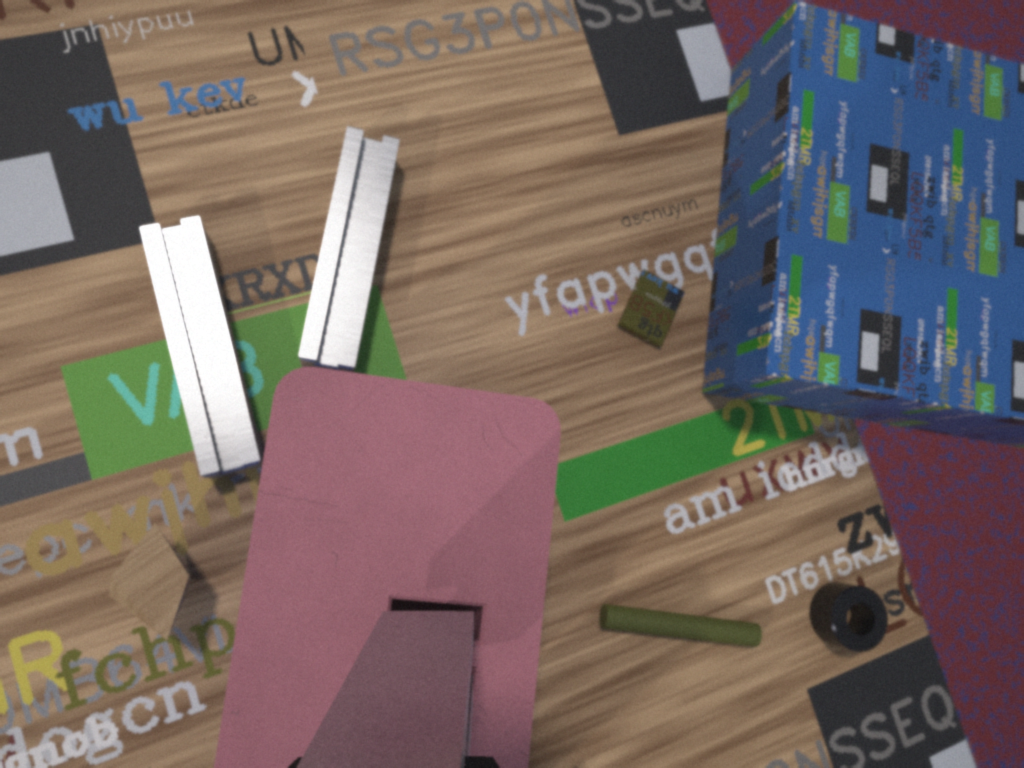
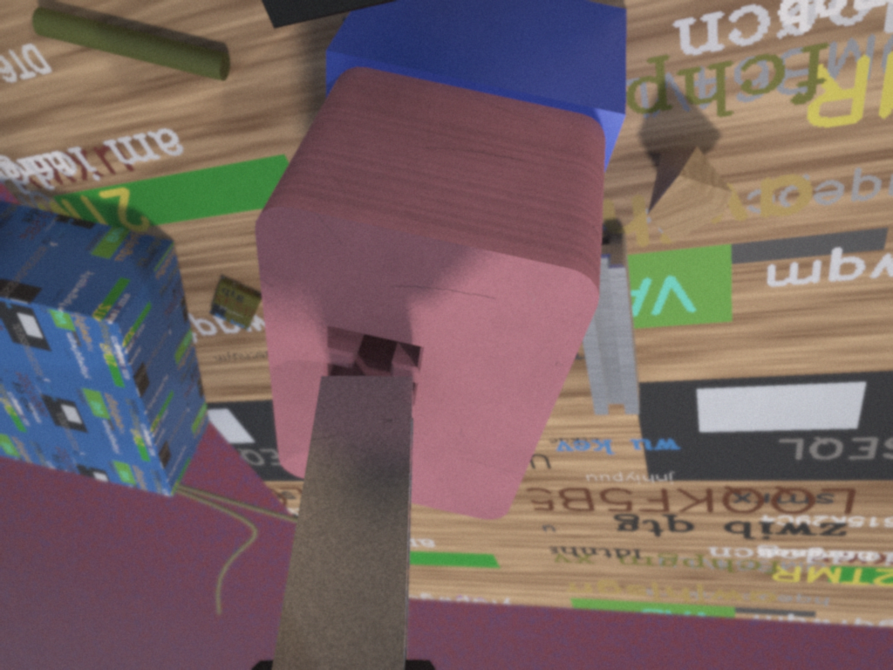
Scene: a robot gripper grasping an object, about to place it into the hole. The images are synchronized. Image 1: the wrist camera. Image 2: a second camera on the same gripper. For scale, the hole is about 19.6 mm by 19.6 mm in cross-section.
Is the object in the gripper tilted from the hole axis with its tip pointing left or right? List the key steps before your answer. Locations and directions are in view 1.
Tip at [428, 655]
30 mm back along its center line: [413, 712]
If it were straight, that would be at [448, 691]
The difference has a component of 34.7 px left
At about 6.23 px/mm, that's 34.7 / 6.23 = 5.6 mm
Its back end leans asin(5.6 / 30) = 11° that way, so its tip points right
Answer: Right
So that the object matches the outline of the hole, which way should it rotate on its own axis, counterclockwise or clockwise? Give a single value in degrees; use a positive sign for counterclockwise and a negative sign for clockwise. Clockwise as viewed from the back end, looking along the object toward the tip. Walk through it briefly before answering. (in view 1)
Across its tip, its midline runs from [387, 655] to [468, 655]
Matched to the hole, that would run from [387, 651] to [468, 660]
So it's rolled about 7° counterclockwise
Answer: -7
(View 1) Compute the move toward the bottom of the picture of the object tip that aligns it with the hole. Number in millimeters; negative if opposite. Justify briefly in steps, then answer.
Tip at [428, 655], hole at [432, 650]
Gap along the axis ≈ 8.7 mm
Pushed straight in, it lands at [423, 647]
Its miss has a component of 3.5 px toward the top of the picture
Scale that way ≈ 4.97 px/mm
Offset = 3.5 / 4.97 = 0.7 mm
Answer: 0.7
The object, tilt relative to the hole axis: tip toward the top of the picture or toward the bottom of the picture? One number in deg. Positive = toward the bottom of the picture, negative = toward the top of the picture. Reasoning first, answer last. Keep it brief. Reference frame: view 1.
Tip at [428, 655]
30 mm back along its center line: [413, 712]
If it were straight, that would be at [448, 691]
The difference has a component of 20.1 px toward the bottom of the picture
At about 6.52 px/mm, that's 20.1 / 6.52 = 3.1 mm
Its back end leans asin(3.1 / 30) = 6° that way, so its tip points toward the top of the picture
Answer: -6
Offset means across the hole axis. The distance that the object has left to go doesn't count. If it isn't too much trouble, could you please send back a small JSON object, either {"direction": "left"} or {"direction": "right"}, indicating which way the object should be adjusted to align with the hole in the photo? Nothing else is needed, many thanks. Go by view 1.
{"direction": "right"}
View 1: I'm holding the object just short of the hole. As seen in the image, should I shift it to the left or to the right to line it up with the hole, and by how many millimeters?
To the right, 1.9 mm
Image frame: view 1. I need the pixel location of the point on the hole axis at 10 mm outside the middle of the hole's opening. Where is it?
[438, 660]
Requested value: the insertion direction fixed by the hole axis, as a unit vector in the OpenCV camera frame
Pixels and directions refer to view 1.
[-0.21, 0.14, 0.97]
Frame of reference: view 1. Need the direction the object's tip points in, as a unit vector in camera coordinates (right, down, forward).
[-0.03, 0.04, 1.00]
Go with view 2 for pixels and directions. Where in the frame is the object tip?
[369, 403]
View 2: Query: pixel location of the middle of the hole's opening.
[371, 367]
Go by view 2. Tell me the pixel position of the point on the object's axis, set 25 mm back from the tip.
[360, 507]
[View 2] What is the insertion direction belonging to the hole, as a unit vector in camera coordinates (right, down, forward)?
[0.18, -0.73, 0.66]
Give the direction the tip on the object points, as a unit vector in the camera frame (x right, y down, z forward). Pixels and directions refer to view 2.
[-0.01, -0.67, 0.74]
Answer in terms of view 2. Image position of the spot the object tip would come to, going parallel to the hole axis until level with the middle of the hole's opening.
[379, 370]
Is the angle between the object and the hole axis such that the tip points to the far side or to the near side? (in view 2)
Far side
